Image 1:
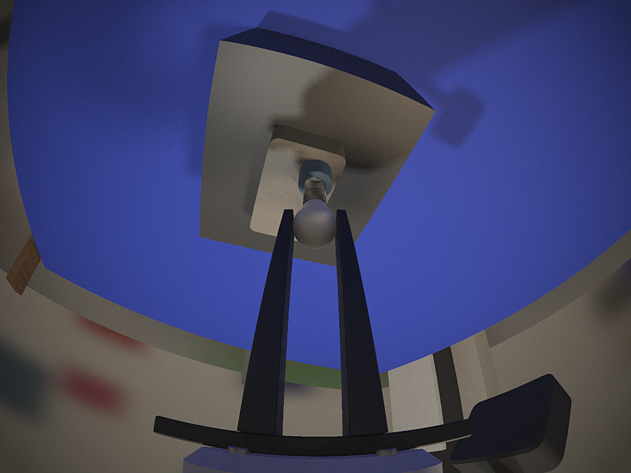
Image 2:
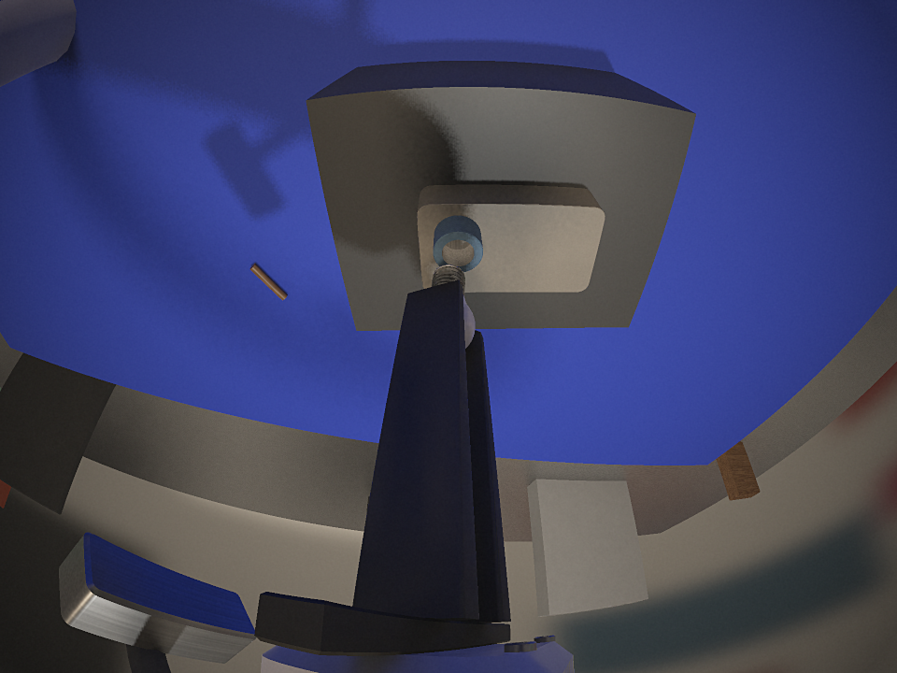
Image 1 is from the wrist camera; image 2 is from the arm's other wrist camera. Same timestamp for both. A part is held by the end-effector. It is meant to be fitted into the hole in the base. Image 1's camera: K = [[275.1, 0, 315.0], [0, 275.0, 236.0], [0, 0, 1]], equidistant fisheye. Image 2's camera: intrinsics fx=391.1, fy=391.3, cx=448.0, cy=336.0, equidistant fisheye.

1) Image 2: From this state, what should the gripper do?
Tilt the part's rear end 4.1° right, pivoting on its leading end. Shift the part 3.4 mm right and 1.2 mm to the near side. Then guide it straight in.
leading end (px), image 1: (314, 195)
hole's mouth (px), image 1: (315, 186)
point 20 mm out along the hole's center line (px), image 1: (315, 209)
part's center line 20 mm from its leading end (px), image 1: (314, 219)
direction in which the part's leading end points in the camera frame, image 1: [0.00, -0.68, 0.74]
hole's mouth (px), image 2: (458, 253)
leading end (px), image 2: (449, 276)
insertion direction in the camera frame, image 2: [0.00, -0.73, 0.69]
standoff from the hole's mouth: 13.0 mm
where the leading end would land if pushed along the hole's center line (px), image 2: (449, 256)
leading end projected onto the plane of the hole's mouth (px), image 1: (315, 180)
